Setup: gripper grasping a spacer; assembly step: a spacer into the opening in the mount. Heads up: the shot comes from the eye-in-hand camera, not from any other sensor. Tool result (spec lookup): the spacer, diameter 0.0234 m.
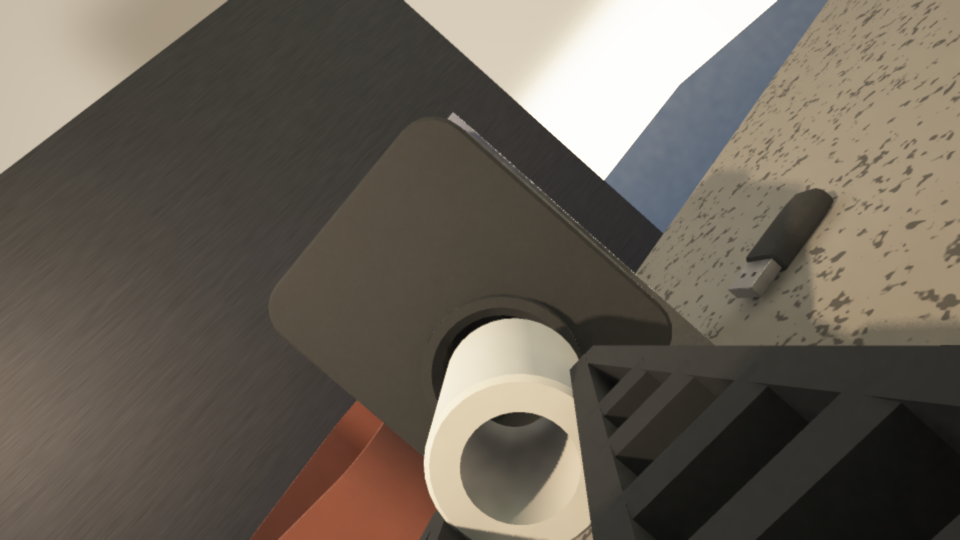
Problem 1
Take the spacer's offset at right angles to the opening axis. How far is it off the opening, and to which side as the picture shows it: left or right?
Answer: 2.3 mm to the right
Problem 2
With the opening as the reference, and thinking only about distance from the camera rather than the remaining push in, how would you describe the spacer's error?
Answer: Closer to the camera than the target
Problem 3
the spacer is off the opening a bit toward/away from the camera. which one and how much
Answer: toward, 3.8 mm
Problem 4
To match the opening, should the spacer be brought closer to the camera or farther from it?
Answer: Farther
